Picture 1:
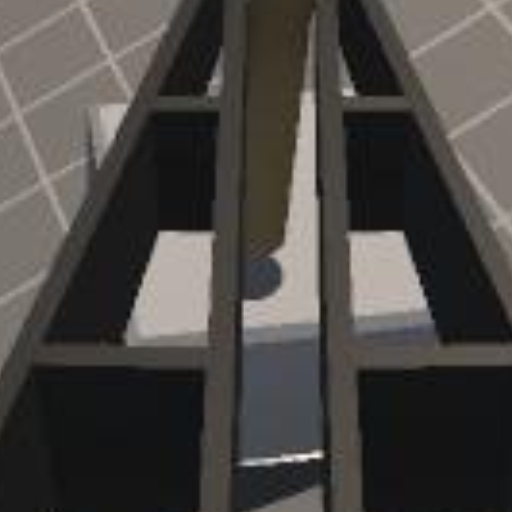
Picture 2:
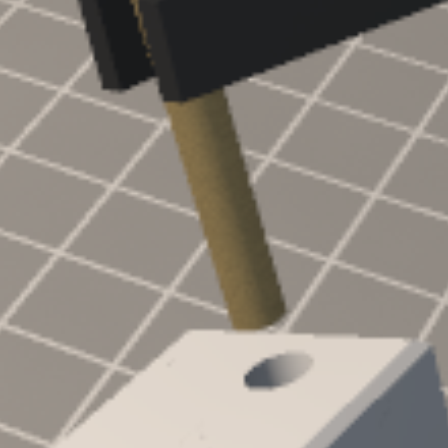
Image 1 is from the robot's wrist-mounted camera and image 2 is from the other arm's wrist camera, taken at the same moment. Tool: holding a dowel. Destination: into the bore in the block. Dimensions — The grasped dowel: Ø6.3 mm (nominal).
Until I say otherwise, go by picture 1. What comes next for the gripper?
It's lined up and straight, so guide it straight in.
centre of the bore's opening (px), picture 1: [247, 273]
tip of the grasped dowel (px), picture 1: [257, 235]
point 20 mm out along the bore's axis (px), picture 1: [260, 146]
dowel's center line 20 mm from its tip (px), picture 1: [271, 100]
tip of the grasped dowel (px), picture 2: [259, 317]
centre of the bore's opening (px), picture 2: [278, 370]
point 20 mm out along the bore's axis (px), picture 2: [228, 203]
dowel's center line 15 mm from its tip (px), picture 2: [221, 189]
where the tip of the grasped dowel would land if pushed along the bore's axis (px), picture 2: [274, 369]
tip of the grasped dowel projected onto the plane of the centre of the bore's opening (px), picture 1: [252, 274]
